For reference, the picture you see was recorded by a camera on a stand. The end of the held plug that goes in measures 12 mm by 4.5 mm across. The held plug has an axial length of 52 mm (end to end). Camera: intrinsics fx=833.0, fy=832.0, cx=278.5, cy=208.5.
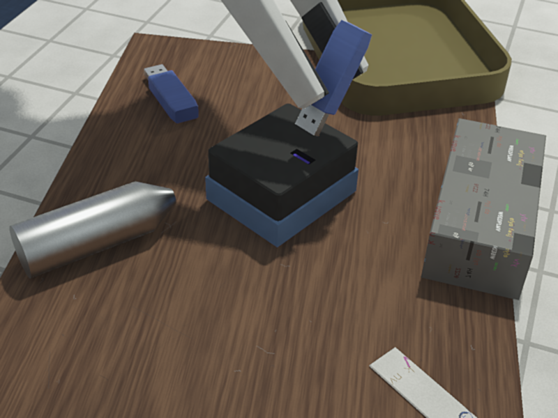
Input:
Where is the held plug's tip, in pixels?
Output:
(306, 130)
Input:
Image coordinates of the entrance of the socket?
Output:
(302, 156)
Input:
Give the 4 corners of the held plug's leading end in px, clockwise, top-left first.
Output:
(294, 124), (299, 124), (318, 136), (313, 135)
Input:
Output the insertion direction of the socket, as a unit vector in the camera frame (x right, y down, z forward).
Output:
[-0.03, 0.75, 0.66]
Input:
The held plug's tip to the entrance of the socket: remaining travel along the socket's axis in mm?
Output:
15.3 mm
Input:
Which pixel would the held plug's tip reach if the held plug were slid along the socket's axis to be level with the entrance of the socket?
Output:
(304, 156)
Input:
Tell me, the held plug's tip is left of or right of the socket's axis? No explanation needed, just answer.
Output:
right
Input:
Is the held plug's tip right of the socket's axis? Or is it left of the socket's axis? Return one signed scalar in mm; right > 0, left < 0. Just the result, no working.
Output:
+1.0
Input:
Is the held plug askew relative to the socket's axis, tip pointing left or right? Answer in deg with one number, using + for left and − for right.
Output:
+22.3
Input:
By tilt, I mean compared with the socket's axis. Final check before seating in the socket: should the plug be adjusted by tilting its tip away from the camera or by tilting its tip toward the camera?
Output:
It should be adjusted by tilting its tip 25.7° away from the camera.
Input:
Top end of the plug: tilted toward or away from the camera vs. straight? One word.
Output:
away
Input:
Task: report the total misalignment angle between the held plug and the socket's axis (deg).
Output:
33.5 degrees
